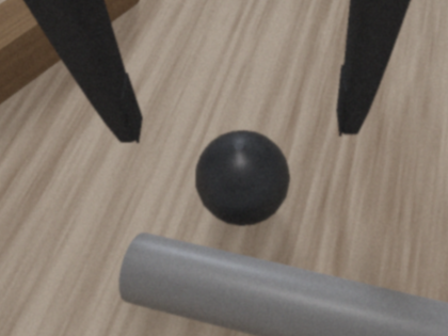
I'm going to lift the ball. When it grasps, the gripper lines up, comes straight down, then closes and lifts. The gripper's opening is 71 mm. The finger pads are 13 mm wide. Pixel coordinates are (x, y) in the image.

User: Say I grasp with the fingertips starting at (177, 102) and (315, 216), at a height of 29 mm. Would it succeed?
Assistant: No
